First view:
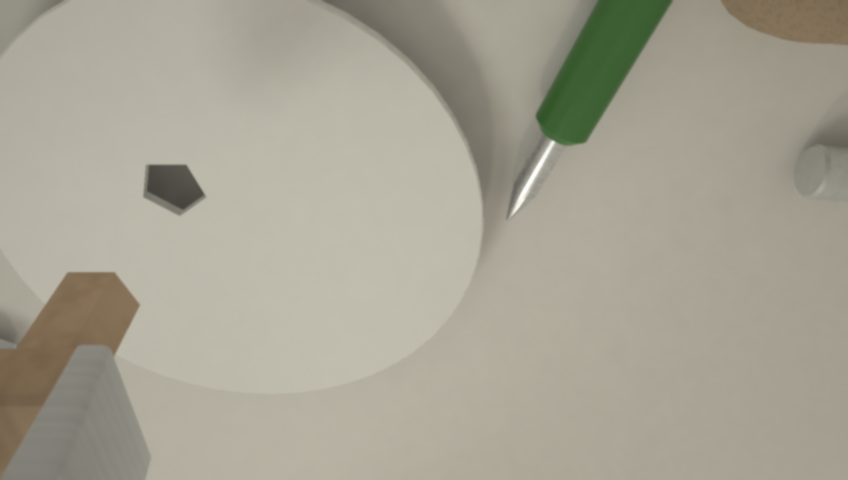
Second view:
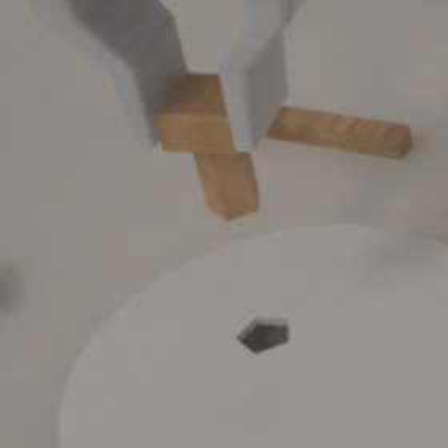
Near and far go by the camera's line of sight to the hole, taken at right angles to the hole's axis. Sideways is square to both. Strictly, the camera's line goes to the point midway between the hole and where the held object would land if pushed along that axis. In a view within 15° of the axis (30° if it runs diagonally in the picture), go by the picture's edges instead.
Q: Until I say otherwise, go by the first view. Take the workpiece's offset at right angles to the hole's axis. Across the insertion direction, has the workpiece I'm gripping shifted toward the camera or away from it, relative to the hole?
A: It has shifted toward the camera.

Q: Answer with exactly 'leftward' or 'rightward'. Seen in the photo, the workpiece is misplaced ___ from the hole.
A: leftward

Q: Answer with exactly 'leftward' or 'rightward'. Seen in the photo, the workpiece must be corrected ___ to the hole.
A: rightward
